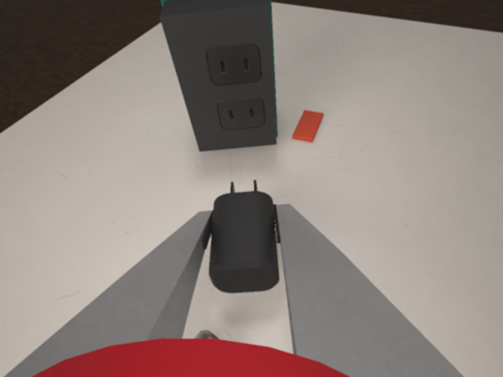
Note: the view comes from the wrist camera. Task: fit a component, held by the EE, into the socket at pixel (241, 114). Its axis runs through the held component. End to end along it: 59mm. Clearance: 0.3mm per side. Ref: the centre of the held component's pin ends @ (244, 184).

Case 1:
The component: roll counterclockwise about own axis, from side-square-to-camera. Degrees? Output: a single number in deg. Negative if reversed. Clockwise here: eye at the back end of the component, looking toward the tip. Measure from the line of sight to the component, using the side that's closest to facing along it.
6
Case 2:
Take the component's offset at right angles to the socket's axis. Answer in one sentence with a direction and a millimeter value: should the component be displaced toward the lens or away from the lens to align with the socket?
It should be displaced 13.7 mm toward the lens.
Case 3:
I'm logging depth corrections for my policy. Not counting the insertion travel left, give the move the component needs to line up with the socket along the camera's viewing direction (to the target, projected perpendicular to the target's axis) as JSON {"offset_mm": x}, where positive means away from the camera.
{"offset_mm": -13.7}
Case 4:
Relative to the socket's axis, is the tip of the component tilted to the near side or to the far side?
far side
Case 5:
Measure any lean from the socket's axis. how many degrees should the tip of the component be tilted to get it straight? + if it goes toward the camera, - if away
+3°
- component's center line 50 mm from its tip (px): (244, 264)
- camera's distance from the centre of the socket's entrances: 21.1 cm
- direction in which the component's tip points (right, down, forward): [-0.02, -0.73, 0.68]
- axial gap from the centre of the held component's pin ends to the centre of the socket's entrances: 4.47 cm
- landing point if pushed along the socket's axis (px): (242, 131)
